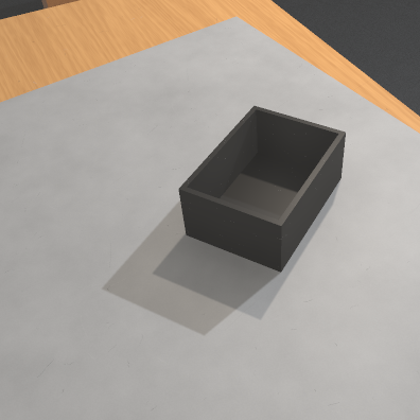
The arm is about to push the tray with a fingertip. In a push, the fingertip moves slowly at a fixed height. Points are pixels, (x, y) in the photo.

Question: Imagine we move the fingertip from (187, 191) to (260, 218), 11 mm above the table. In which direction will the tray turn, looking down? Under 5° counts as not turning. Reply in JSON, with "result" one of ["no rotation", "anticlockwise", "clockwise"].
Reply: {"result": "anticlockwise"}
